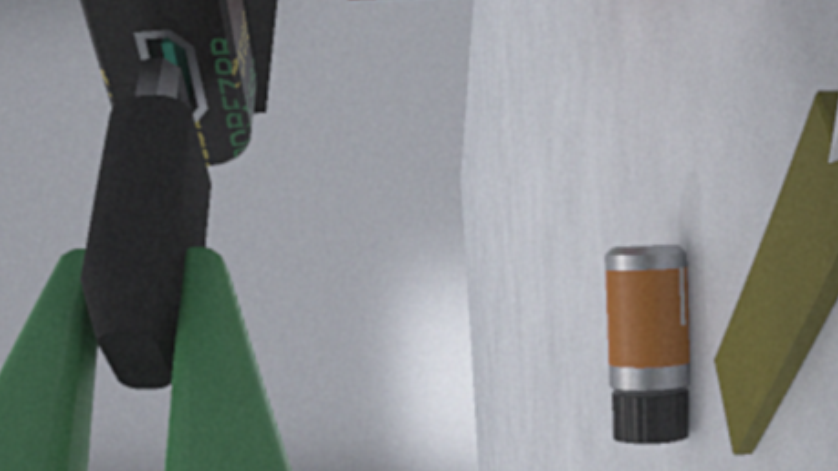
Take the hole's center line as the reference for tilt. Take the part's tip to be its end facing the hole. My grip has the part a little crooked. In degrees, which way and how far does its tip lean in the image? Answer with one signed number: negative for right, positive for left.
1.6°
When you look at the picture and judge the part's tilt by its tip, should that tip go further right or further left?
The tip should go further right.
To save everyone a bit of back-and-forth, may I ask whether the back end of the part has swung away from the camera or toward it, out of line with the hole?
Away
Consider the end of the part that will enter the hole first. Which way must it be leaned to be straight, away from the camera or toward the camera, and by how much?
Away from the camera, 5.2°
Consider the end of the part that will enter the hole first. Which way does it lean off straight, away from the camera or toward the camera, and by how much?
Toward the camera, 5.2°
